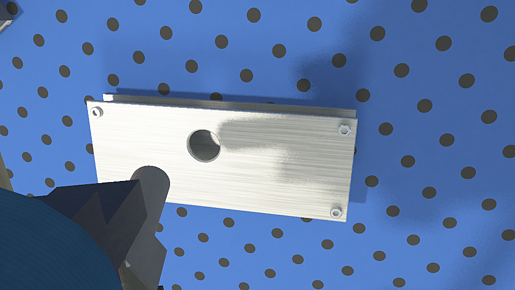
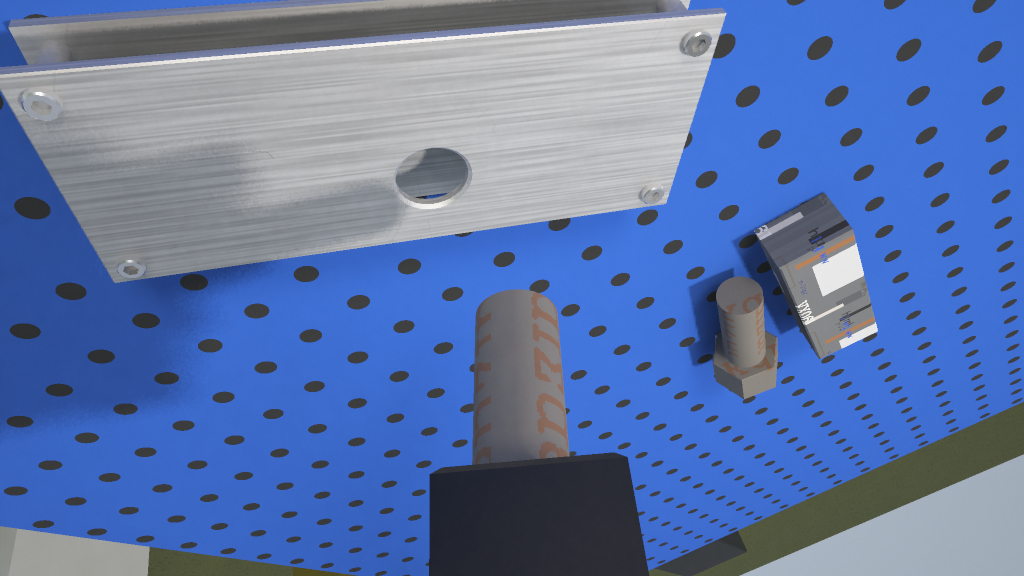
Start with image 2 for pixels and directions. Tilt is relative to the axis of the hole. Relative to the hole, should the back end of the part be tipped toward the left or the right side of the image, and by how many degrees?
Toward the right side, 12.5 degrees
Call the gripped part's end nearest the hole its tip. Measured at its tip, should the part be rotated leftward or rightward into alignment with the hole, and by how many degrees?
Leftward, 12.5°
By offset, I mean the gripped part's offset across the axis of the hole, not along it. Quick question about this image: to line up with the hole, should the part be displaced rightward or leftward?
It should be displaced leftward.
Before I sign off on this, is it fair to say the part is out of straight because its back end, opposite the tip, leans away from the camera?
No
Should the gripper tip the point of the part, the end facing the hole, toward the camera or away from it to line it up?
Toward the camera
